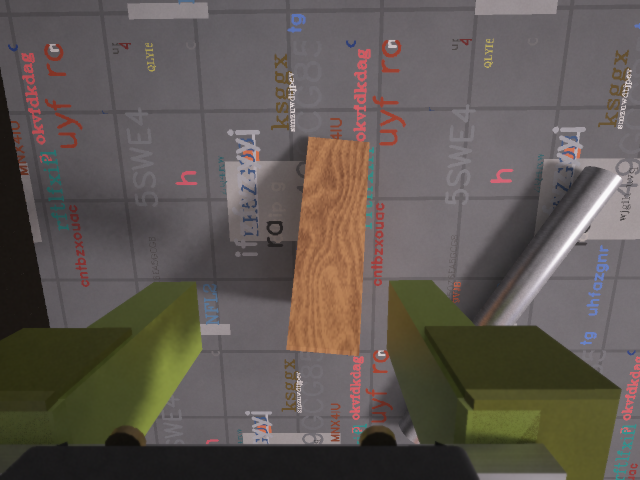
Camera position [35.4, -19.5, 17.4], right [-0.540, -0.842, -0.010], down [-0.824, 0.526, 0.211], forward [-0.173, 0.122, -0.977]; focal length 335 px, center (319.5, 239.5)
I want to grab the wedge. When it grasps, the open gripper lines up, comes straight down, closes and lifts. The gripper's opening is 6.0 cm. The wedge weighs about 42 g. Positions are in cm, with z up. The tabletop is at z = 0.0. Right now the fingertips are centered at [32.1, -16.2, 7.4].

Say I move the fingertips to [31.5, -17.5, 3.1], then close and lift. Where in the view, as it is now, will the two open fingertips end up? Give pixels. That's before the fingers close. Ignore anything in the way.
[265, 269] and [399, 268]

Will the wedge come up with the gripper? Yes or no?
Yes

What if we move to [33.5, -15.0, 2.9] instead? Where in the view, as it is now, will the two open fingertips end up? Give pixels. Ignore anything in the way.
[195, 260] and [328, 259]

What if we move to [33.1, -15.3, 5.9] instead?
[178, 286] and [342, 284]
